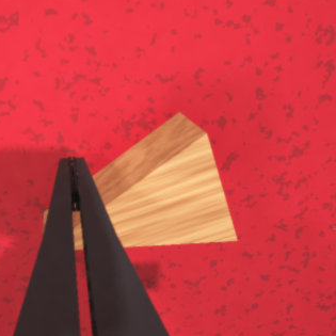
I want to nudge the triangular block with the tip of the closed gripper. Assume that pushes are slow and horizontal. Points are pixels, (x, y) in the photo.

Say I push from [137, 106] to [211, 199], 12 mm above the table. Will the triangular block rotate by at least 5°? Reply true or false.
true
